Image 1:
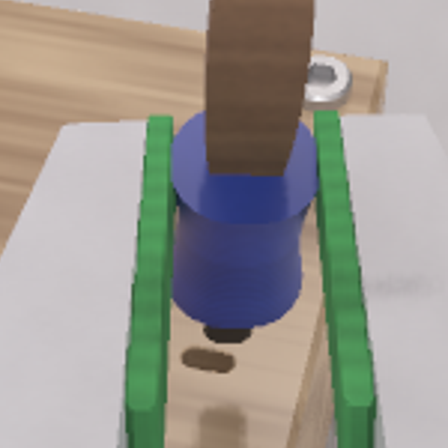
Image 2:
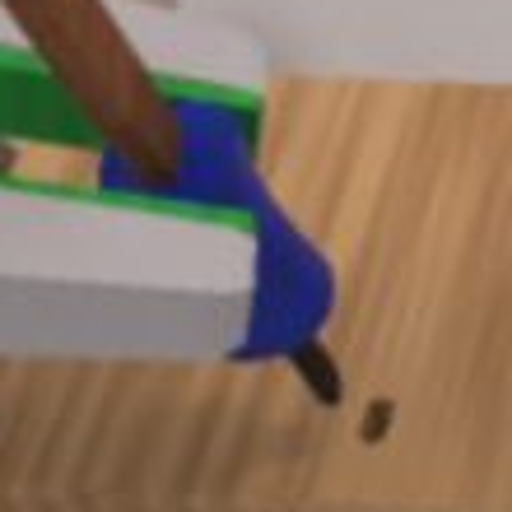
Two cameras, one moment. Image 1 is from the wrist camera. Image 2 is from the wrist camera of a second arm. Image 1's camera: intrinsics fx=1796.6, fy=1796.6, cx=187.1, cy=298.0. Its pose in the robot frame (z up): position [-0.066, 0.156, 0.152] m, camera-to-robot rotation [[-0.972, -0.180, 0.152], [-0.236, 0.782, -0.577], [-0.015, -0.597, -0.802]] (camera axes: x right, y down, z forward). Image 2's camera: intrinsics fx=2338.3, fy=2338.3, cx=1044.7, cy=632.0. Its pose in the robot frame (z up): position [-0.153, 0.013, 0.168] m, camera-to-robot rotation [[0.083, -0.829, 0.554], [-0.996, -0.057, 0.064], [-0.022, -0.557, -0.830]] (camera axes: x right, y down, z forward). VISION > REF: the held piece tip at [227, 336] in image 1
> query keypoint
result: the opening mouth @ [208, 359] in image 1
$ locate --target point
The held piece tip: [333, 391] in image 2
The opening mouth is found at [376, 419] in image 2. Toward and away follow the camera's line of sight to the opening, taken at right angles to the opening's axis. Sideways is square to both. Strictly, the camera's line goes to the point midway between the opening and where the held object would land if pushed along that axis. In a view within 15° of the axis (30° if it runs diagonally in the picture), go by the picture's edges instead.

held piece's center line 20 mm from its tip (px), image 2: [205, 213]

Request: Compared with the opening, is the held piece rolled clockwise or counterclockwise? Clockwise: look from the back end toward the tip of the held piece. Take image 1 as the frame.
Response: counterclockwise
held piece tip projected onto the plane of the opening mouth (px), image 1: [227, 376]
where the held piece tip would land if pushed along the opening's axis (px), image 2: [353, 438]

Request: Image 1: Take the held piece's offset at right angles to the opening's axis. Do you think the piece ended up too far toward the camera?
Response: Yes

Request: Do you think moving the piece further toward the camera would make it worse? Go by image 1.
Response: Yes

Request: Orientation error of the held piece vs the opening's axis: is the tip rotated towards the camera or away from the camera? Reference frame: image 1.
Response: away

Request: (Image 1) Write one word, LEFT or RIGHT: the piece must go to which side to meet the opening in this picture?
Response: LEFT
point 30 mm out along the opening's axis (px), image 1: [205, 108]

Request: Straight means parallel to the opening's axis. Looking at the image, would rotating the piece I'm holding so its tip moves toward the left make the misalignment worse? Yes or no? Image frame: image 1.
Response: Yes

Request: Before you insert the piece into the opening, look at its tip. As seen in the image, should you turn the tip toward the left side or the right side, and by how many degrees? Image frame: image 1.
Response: The right side, 2.5 degrees
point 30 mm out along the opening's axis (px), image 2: [255, 126]
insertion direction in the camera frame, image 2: [0.02, 0.56, 0.83]
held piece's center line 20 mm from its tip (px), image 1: [241, 204]
